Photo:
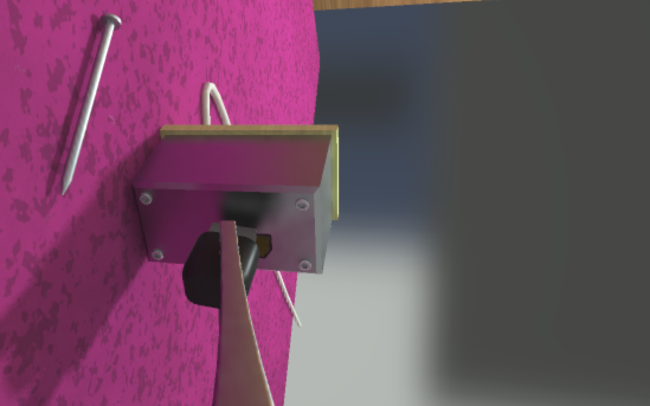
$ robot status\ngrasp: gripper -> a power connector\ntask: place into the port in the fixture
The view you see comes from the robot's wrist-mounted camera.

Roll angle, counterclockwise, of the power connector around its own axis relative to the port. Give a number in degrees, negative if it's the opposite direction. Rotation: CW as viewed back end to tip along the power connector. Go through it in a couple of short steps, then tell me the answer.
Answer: Across its tip, its midline runs from (212, 232) to (256, 238)
Matched to the port, that would run from (212, 234) to (256, 236)
So it's rolled about 8° clockwise
Final answer: -8
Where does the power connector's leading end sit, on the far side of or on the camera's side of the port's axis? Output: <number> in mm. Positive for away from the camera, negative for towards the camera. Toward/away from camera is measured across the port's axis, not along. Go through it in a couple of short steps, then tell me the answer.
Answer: Tip at (234, 235), port at (247, 245)
Gap along the axis ≈ 4.6 mm
Pushed straight in, it lands at (237, 227)
Its miss has a component of 12.5 px towards the camera
Scale that way ≈ 2.28 px/mm
Offset = 12.5 / 2.28 = 5.5 mm
Final answer: -5.5
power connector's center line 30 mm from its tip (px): (212, 287)
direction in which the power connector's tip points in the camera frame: [0.26, -0.48, 0.84]
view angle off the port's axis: 38 degrees
